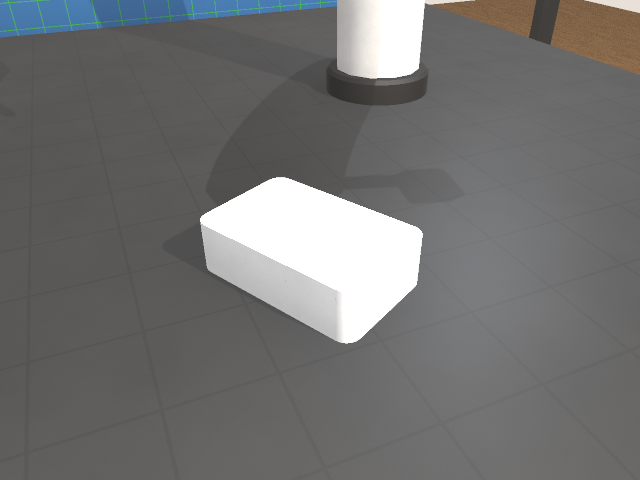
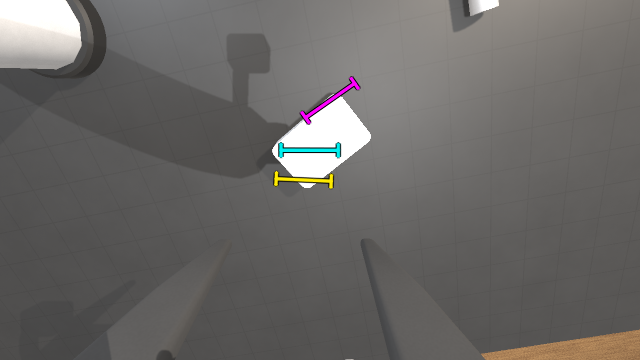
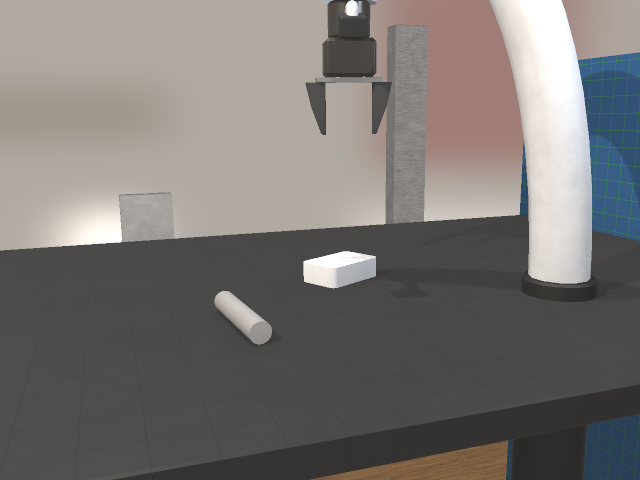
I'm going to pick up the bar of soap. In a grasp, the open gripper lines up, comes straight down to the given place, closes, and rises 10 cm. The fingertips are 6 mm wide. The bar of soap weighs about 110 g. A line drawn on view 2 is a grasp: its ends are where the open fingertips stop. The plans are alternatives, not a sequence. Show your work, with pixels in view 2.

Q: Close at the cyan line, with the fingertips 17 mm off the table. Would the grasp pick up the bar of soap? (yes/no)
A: Open fingertips: (280, 150) and (338, 150)
Way in: a finger hits the bar of soap at (339, 150).
Answer: no

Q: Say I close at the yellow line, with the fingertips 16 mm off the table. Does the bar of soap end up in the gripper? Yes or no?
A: Open fingertips: (276, 178) and (331, 181)
Way in: clear.
The fingers overlap it by 11 mm from their tips.
They meet a corner or a slope.
That's too steep for friction to hold.
Answer: No
